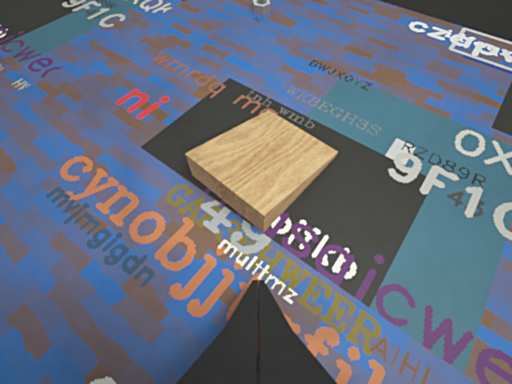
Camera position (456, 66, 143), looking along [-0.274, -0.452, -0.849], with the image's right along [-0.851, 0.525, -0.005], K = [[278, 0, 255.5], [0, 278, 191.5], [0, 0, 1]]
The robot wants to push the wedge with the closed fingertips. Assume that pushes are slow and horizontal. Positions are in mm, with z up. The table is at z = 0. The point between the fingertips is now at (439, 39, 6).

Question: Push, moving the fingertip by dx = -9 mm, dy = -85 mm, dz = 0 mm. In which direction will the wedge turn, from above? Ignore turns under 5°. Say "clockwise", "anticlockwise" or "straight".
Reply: clockwise
